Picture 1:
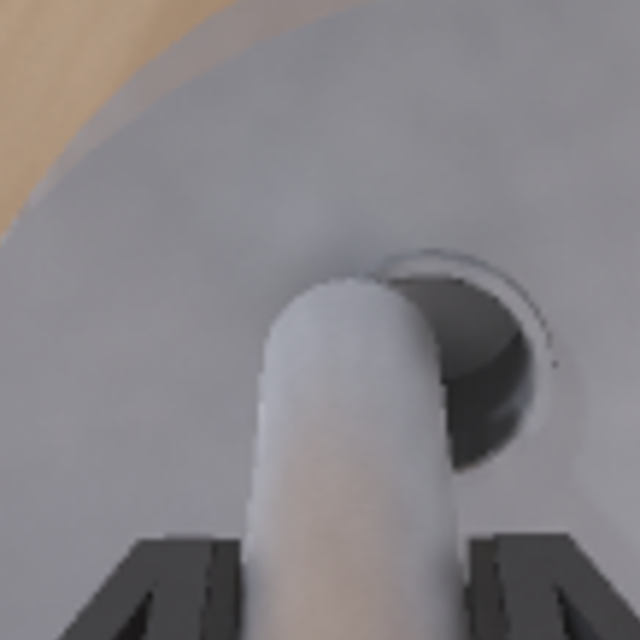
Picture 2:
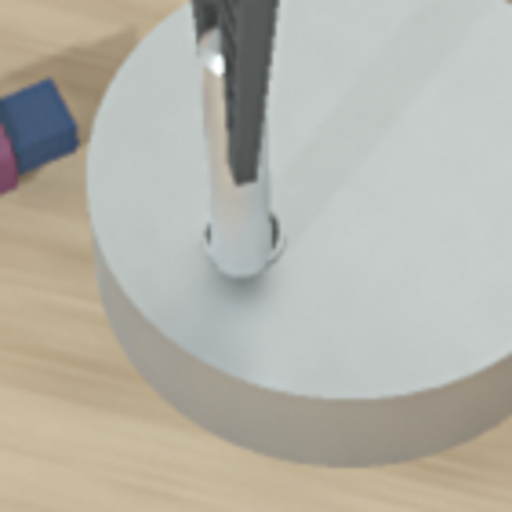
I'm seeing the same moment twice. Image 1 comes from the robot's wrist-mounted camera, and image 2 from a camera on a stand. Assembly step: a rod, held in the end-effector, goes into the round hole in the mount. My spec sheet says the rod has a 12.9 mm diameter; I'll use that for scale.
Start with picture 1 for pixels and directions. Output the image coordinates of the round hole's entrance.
(430, 377)
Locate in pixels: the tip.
(351, 355)
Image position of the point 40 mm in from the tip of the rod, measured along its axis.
(354, 578)
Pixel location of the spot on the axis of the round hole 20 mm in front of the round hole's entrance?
(426, 478)
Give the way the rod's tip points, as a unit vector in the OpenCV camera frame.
[0.00, -0.24, 0.97]
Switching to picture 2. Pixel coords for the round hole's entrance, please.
(243, 232)
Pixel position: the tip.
(242, 256)
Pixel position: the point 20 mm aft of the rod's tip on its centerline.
(239, 199)
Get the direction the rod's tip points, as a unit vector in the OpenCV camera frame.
[-0.03, 0.69, 0.73]
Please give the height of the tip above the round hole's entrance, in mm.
0 mm
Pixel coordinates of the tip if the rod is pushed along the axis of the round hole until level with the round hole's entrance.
(242, 257)
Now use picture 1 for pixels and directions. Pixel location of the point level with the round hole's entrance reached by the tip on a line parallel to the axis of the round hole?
(351, 353)
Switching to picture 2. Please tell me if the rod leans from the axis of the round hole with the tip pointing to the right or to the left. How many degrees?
Right, 1°
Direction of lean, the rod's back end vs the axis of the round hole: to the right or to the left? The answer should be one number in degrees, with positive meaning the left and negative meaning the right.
1
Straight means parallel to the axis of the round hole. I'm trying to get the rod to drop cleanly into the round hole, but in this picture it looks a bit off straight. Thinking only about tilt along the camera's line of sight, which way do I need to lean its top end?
Toward the camera
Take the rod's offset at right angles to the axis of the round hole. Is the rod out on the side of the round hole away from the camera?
No
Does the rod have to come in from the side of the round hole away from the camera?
No
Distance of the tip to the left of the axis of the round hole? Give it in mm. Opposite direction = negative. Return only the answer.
0
